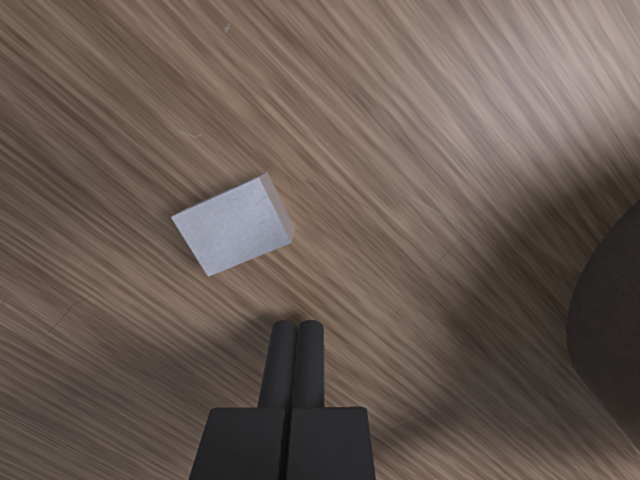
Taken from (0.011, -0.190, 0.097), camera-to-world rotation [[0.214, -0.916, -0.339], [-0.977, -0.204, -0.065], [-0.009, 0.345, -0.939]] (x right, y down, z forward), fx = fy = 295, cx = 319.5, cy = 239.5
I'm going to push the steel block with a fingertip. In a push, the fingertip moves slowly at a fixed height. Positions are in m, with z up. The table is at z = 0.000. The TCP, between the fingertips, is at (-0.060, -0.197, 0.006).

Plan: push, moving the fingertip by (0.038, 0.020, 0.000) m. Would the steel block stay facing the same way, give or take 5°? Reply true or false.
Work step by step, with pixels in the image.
The push goes from (298, 333) to (261, 228).
In the image, it goes mostly up.
The center of mass is at (237, 223).
The push's line passes right of the center of mass.
Pushing up, right of the center of mass, turns it counterclockwise.
Answer: false
